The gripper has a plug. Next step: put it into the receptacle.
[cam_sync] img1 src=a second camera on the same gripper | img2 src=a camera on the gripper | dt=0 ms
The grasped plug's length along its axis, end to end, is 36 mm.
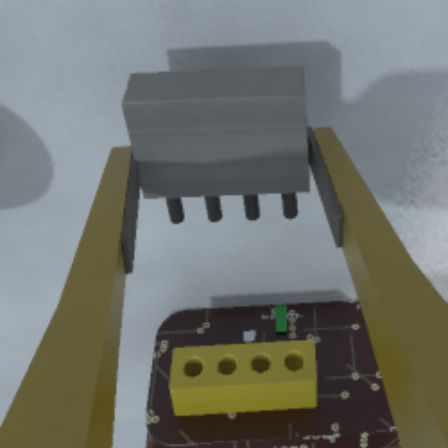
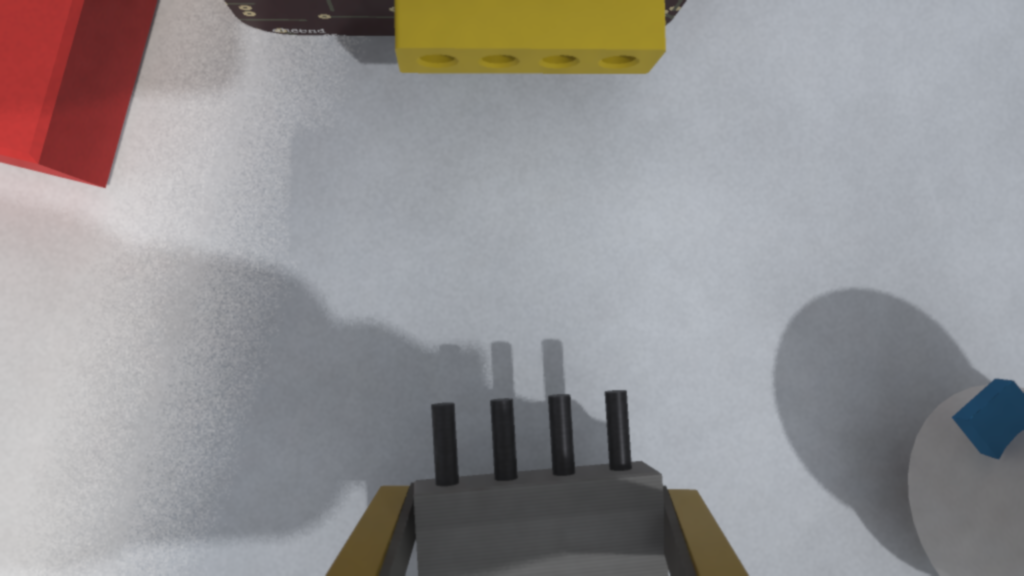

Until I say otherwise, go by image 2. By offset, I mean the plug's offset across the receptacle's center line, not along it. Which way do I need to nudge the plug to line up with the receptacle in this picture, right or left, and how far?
Right, 1 mm
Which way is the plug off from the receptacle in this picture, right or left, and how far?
Left, 1 mm
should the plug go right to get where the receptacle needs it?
yes
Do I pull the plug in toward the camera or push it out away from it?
Pull it in toward the camera, 6 mm.
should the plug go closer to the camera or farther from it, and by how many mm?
closer to the camera, 6 mm
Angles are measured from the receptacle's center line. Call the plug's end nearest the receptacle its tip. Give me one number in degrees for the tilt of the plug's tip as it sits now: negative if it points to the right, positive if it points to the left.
+2°
